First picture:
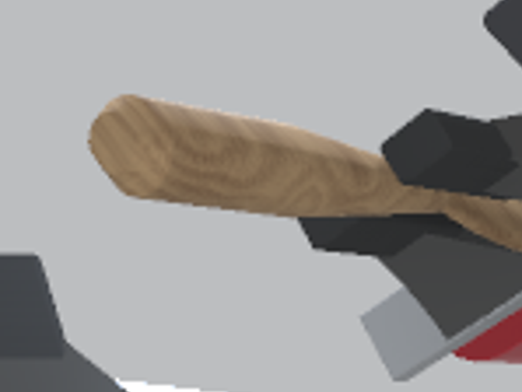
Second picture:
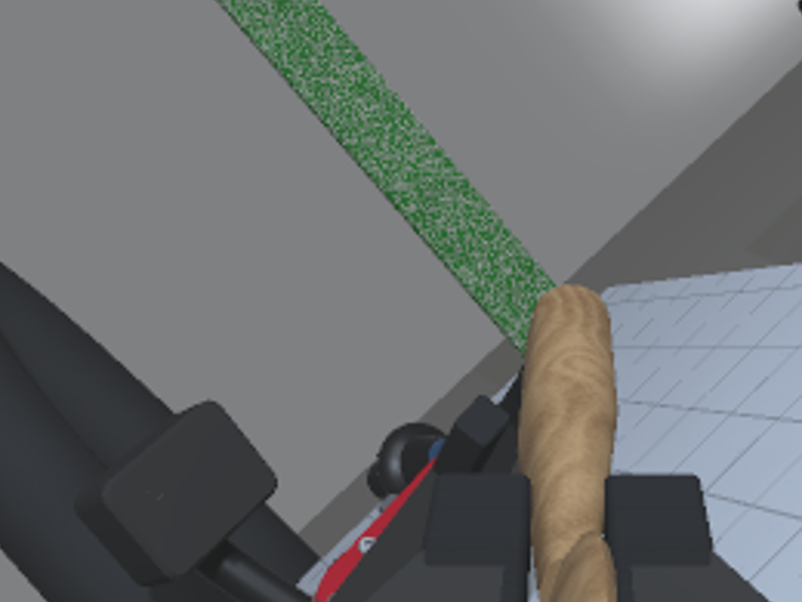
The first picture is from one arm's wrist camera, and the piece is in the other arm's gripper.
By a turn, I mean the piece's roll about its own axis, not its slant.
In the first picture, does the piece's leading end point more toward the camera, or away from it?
toward
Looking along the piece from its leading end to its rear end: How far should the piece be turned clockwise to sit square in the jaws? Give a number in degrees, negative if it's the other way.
13
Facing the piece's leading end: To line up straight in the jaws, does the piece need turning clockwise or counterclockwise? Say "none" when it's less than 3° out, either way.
clockwise
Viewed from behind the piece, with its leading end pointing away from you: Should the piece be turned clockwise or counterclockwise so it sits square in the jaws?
counterclockwise
